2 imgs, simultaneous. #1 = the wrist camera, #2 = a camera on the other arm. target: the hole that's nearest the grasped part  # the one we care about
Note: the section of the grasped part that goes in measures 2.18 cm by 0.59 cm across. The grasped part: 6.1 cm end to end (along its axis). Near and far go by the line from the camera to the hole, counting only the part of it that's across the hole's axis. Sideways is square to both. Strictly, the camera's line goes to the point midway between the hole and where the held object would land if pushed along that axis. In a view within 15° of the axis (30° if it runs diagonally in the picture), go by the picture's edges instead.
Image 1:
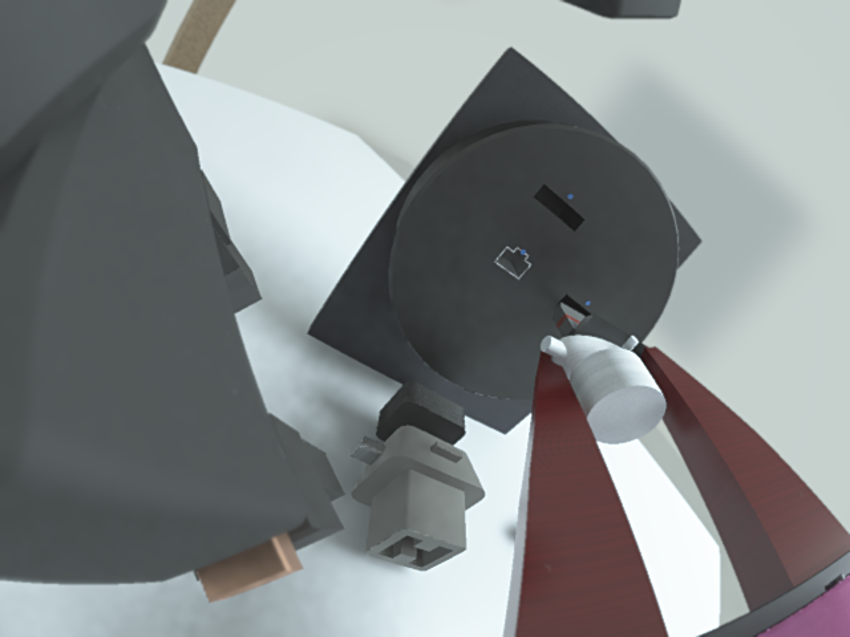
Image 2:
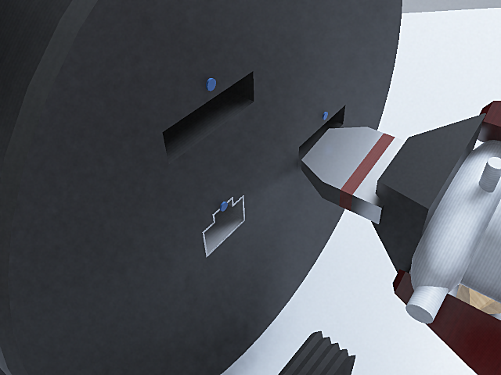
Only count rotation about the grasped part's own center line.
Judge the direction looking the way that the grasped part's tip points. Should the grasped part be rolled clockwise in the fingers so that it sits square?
No

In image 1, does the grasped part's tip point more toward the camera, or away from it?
Away

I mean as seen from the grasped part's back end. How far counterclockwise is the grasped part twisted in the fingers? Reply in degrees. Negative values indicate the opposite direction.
-29

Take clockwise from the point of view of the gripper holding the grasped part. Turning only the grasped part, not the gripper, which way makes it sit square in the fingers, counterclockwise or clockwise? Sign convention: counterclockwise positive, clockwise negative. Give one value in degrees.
29
